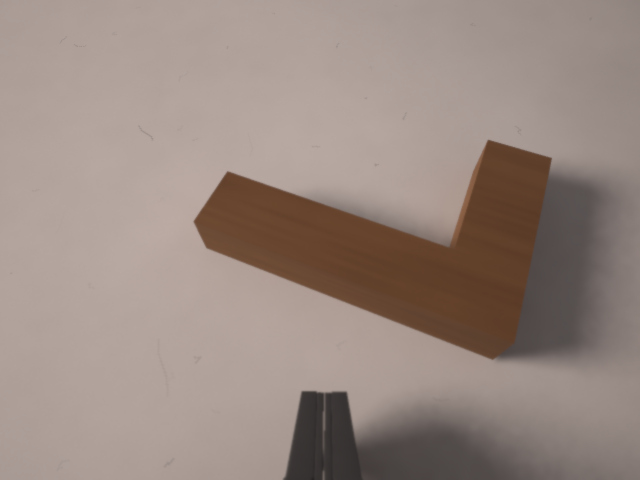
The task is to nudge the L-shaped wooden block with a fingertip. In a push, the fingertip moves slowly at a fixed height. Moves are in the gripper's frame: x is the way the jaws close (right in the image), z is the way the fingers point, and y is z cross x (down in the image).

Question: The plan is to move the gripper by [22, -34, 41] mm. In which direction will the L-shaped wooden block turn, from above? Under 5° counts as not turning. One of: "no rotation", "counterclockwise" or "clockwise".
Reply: no rotation

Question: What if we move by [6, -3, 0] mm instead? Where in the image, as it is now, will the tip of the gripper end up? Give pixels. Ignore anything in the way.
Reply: [346, 415]

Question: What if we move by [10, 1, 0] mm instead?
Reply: [357, 427]
